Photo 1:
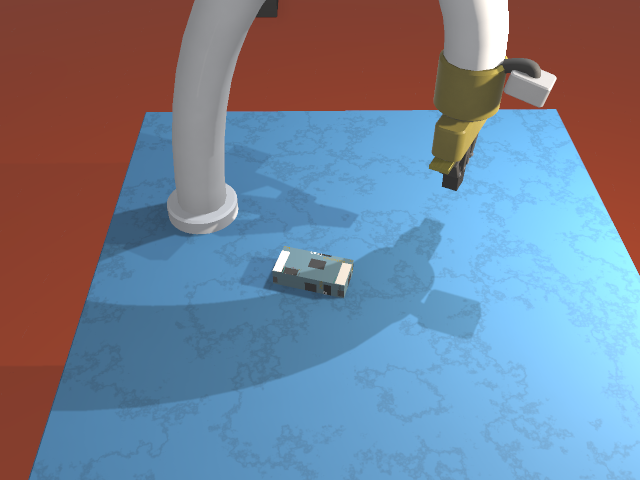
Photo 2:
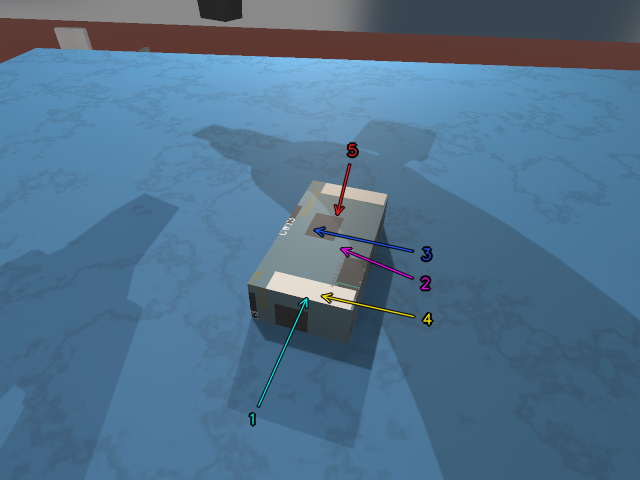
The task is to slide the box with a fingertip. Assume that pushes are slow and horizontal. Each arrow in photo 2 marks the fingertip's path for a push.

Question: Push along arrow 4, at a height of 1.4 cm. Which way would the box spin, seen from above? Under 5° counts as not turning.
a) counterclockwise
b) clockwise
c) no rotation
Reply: b
